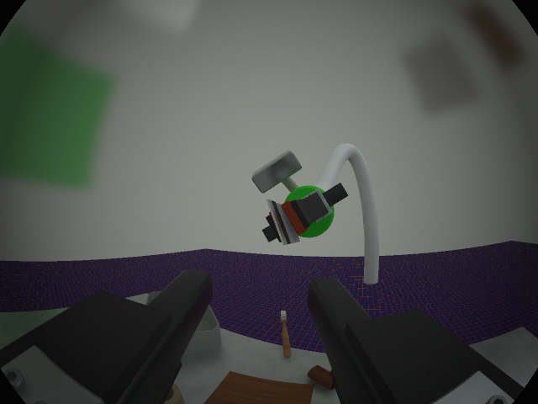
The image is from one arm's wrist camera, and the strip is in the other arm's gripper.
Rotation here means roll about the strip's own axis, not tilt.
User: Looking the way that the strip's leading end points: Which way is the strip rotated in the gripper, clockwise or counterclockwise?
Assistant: counterclockwise
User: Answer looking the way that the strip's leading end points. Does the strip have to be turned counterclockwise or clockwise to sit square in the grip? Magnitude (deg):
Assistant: clockwise, 7°
